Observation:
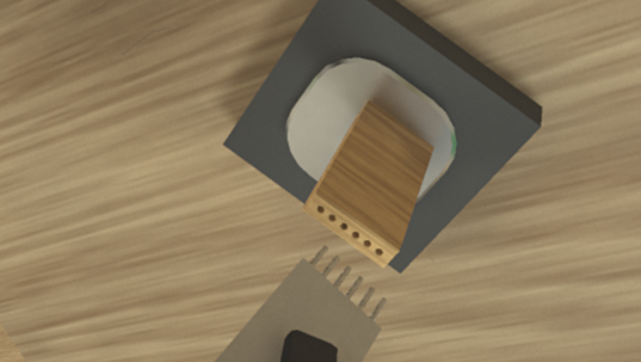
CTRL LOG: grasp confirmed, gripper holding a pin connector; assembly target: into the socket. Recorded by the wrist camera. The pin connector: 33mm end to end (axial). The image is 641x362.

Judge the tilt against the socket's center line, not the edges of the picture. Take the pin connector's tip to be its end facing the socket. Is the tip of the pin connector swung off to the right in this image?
Yes.

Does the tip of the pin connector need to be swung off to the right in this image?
No.

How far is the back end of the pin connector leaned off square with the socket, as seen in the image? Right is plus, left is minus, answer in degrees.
-10°

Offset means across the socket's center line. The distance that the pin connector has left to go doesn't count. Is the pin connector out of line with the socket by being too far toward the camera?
No

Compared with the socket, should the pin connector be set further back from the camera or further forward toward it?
Further forward

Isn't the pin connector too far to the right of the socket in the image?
Yes
